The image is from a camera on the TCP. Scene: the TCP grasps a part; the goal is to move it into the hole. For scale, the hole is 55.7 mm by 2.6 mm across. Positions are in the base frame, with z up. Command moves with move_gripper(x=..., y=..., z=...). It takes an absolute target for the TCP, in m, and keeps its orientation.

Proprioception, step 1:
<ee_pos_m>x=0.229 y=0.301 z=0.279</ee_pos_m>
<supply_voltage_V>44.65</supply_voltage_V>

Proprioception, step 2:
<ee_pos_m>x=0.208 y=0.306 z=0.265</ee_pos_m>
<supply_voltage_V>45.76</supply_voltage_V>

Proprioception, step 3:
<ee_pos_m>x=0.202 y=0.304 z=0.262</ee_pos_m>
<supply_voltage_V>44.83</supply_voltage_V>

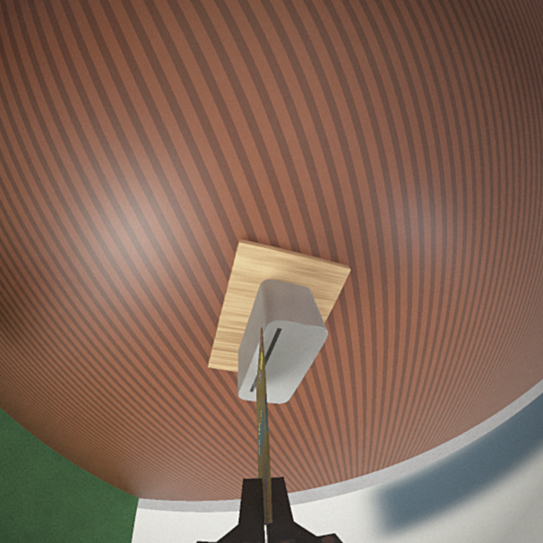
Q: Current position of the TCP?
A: x=0.202 y=0.304 z=0.262

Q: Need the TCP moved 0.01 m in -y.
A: move_gripper(x=0.202, y=0.294, z=0.262)

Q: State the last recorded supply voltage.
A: 44.83 V

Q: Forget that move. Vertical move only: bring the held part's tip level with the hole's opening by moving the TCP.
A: move_gripper(x=0.202, y=0.304, z=0.259)

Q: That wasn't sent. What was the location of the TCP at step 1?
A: x=0.229 y=0.301 z=0.279
